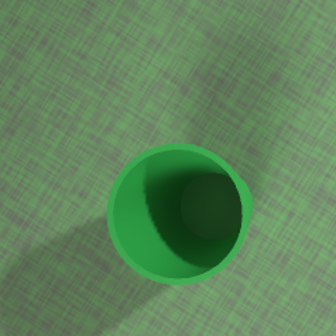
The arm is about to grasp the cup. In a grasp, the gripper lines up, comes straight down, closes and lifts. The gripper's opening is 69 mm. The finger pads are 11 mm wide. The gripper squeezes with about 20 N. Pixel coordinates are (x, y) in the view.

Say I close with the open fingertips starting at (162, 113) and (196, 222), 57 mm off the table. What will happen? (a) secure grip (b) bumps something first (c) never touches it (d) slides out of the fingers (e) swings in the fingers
a
